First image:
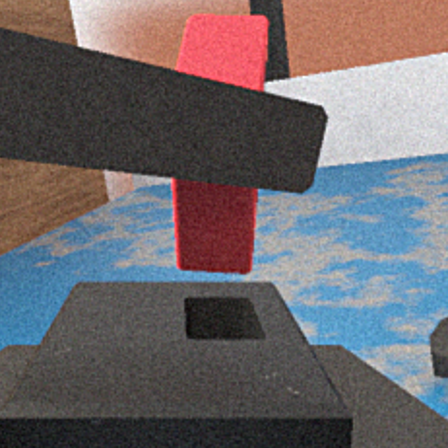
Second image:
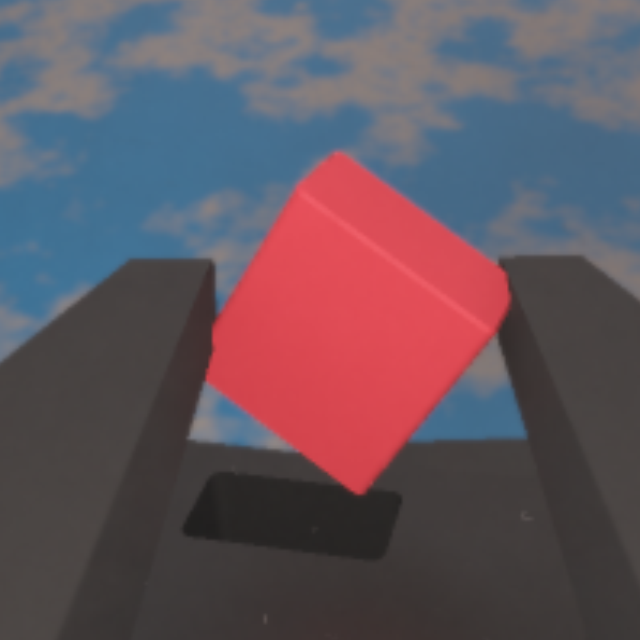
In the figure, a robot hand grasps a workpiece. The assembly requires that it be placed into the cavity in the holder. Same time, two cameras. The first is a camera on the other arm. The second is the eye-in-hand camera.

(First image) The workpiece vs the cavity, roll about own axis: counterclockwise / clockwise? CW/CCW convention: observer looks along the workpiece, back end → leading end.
Clockwise
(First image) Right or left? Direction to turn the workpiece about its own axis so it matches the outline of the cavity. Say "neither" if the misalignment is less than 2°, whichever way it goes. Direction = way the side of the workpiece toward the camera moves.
Right
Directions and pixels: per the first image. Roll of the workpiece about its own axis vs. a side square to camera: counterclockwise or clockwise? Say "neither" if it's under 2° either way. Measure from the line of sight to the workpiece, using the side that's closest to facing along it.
Clockwise
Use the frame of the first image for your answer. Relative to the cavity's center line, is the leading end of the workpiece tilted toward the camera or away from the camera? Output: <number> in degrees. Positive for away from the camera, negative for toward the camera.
+33
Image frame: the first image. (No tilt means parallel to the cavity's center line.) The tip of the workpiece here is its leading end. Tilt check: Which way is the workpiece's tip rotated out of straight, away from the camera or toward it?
The tip is rotated 33° away from the camera.
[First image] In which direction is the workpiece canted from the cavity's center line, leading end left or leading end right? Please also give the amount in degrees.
0°
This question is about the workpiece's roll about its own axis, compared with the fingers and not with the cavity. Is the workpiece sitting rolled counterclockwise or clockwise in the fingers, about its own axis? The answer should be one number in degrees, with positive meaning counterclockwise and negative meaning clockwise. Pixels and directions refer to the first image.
-25
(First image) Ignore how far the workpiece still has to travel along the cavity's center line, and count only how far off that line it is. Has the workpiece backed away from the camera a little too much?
No
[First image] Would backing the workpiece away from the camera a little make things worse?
No
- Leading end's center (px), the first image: [220, 220]
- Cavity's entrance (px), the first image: [221, 316]
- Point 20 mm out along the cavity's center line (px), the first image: [224, 148]
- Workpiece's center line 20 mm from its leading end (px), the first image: [221, 59]
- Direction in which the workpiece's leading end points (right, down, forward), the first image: [0.05, 0.66, 0.75]
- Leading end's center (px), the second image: [292, 406]
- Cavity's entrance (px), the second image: [293, 513]
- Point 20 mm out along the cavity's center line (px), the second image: [274, 318]
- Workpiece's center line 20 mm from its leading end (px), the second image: [411, 238]
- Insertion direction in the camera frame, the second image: [0.05, 0.89, 0.45]
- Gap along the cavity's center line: 11.9 mm
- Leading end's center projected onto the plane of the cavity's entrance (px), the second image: [302, 517]
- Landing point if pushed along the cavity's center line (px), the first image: [218, 318]
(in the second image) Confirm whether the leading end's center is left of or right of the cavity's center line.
Right
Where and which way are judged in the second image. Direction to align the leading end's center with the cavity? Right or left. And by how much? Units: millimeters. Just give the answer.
Left, 0.8 mm
